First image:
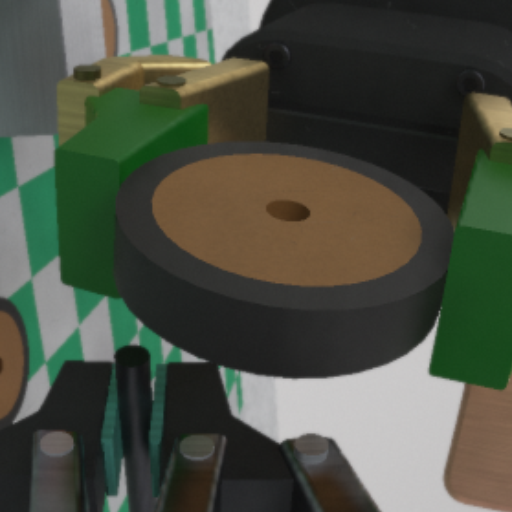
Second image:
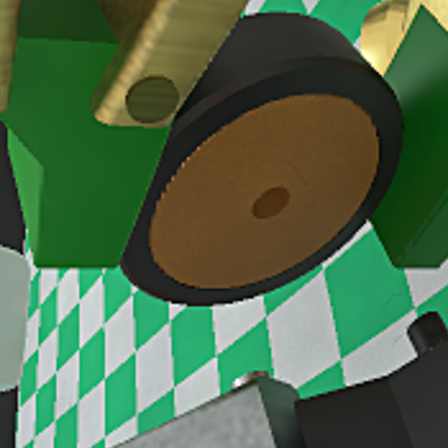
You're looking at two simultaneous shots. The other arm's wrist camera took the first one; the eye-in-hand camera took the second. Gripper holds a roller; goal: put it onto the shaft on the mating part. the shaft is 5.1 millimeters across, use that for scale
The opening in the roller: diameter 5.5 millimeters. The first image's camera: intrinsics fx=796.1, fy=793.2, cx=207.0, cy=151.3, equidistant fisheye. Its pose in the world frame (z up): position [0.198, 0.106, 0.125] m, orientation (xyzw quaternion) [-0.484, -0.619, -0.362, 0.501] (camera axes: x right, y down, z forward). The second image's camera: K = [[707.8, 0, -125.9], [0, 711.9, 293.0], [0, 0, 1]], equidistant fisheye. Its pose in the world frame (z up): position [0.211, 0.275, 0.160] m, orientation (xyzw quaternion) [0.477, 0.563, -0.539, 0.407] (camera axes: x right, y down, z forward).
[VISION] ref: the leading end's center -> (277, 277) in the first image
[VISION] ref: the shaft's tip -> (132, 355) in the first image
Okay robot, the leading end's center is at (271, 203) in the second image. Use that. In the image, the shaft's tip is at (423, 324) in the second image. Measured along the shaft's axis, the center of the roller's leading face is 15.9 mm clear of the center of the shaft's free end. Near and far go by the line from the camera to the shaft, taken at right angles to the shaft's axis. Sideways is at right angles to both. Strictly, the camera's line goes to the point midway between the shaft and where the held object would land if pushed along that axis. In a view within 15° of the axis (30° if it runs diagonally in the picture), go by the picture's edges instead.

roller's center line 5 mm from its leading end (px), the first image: (283, 243)
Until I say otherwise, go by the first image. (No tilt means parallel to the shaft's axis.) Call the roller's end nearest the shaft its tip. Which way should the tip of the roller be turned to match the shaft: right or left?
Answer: Right
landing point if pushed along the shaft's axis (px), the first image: (272, 372)
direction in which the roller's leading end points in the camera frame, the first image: [-0.09, 0.91, 0.41]
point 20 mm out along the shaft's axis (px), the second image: (357, 211)
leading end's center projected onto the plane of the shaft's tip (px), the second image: (325, 304)
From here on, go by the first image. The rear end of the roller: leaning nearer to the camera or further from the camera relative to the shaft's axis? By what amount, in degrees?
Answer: 0°
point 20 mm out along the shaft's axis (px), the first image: (124, 234)
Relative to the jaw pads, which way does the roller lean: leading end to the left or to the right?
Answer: left
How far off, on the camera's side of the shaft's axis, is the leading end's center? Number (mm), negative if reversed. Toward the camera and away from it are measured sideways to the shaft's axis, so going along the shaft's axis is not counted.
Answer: 3.8
